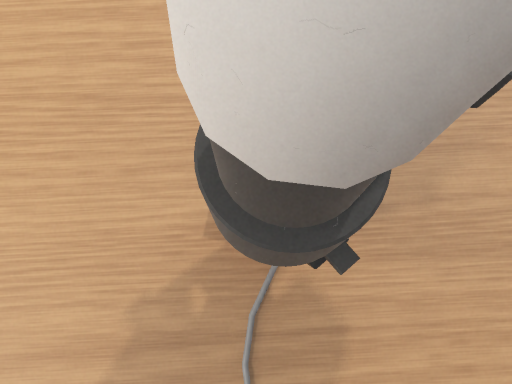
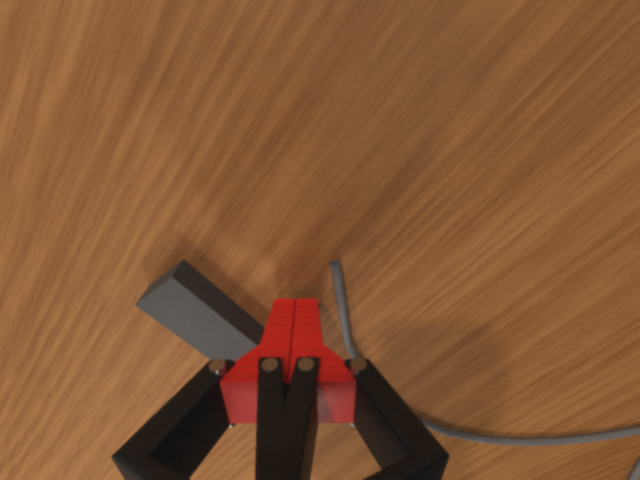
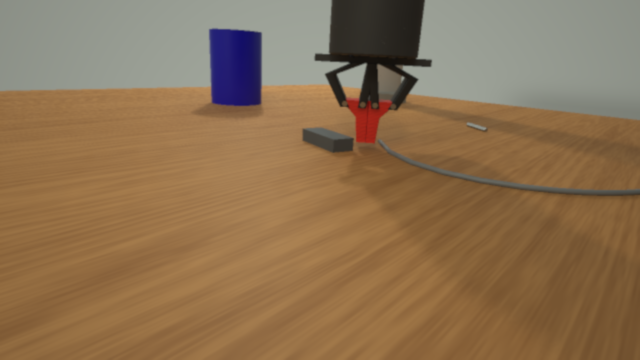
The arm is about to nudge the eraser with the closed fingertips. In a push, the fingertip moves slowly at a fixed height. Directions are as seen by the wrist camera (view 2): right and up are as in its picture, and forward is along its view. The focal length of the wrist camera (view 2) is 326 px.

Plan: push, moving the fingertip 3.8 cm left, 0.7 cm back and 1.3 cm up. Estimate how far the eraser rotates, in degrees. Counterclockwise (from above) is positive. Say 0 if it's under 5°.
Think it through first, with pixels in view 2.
The push goes from (297, 318) to (192, 289).
In view 2, it goes mostly left.
The center of mass is at (211, 322).
The push's line passes above the center of mass.
Pushing left, above the center of mass, turns it counterclockwise.
Answer: 13

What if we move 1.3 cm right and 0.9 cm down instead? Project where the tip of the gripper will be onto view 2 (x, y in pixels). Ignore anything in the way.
(331, 340)

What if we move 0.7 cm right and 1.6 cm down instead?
(314, 358)

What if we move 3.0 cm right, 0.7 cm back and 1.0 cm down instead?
(377, 349)
